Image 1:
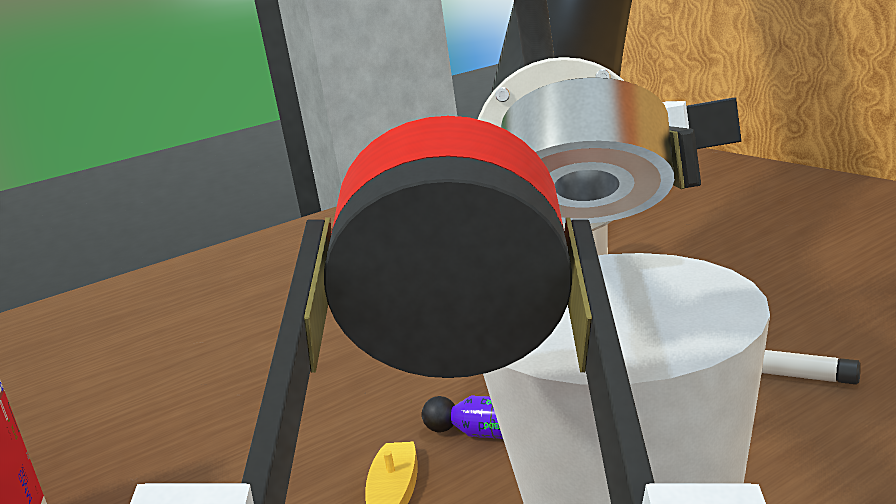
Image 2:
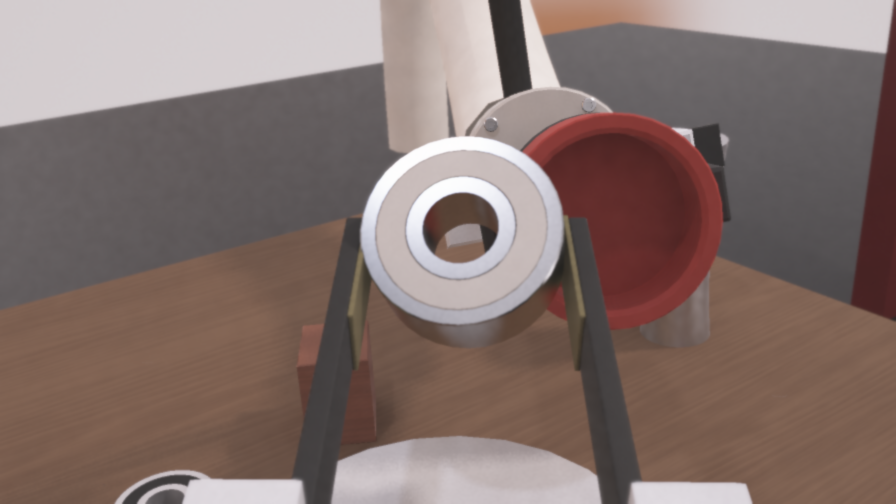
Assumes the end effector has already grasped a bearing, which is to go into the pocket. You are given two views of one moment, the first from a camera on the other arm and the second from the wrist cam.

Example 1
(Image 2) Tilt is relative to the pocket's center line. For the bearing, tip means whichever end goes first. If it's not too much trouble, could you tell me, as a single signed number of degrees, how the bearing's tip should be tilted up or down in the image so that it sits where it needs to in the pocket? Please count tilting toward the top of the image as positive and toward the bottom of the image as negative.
+30°

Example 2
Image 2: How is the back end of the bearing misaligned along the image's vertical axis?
Tilted up

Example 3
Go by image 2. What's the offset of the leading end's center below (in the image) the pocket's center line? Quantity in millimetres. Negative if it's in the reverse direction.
5.0

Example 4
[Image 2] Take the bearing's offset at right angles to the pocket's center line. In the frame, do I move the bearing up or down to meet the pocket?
up

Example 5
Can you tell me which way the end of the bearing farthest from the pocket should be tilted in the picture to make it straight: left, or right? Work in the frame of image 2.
Right

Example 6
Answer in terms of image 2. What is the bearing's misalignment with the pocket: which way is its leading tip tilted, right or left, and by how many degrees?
Right, 7 degrees
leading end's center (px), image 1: [586, 185]
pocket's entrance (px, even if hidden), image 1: [447, 215]
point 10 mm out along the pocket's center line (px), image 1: [447, 189]
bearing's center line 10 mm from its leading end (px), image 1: [584, 144]
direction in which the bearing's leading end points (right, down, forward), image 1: [-0.02, 0.91, -0.41]
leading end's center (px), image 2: [470, 256]
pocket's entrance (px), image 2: [612, 223]
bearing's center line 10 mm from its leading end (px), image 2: [463, 237]
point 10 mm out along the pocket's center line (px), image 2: [621, 230]
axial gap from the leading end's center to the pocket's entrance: 10.4 mm
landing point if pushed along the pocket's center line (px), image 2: [469, 248]
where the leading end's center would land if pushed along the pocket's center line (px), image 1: [593, 212]

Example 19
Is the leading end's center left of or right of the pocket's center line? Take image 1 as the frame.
right

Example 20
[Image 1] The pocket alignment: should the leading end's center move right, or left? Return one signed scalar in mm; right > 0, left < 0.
-28.7

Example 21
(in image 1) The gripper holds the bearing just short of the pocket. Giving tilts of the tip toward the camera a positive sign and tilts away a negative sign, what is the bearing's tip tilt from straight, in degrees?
-30°

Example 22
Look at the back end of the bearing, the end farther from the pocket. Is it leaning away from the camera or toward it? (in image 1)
Toward it
